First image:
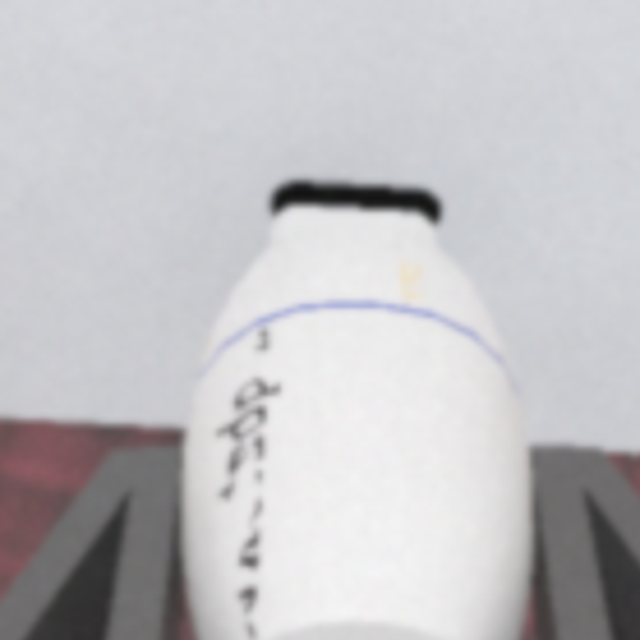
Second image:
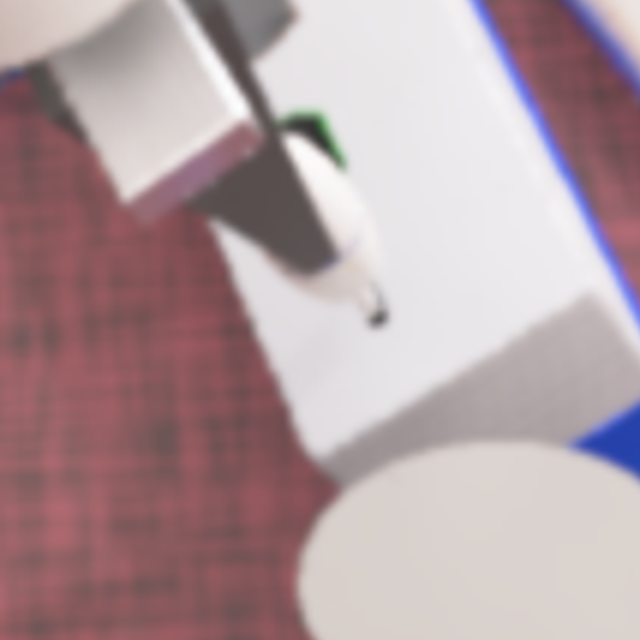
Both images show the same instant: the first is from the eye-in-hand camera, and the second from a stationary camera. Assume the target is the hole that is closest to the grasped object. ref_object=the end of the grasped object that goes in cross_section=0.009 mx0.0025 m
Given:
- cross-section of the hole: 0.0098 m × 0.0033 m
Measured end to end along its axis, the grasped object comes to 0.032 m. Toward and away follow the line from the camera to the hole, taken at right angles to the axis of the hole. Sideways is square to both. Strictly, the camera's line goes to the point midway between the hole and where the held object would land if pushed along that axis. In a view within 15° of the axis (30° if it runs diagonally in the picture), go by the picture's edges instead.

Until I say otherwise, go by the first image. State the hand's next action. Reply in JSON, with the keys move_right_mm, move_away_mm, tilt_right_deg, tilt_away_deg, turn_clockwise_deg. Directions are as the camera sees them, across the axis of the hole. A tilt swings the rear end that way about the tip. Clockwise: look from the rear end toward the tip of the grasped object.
{"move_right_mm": 0.1, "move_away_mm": 0.0, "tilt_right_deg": 0, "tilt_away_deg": 0, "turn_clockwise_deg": 0}
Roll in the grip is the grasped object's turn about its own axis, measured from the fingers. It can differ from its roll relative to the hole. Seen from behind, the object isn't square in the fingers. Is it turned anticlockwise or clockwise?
clockwise
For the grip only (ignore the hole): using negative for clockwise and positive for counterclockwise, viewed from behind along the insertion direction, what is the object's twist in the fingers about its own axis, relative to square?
-5°
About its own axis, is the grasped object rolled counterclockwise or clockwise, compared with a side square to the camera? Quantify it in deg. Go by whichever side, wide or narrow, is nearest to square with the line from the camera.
clockwise, 5°
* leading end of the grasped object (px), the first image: (353, 228)
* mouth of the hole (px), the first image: (355, 207)
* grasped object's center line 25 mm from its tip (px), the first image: (357, 580)
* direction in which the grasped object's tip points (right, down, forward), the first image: [0.01, -0.45, 0.89]
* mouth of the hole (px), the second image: (372, 305)
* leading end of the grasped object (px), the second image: (366, 297)
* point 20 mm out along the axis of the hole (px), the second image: (305, 222)
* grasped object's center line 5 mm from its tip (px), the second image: (349, 276)
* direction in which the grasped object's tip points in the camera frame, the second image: [0.41, 0.56, 0.72]
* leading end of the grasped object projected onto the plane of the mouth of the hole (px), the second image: (372, 304)
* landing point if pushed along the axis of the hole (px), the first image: (353, 207)
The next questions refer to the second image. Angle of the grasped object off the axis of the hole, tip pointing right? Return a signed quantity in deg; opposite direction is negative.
0
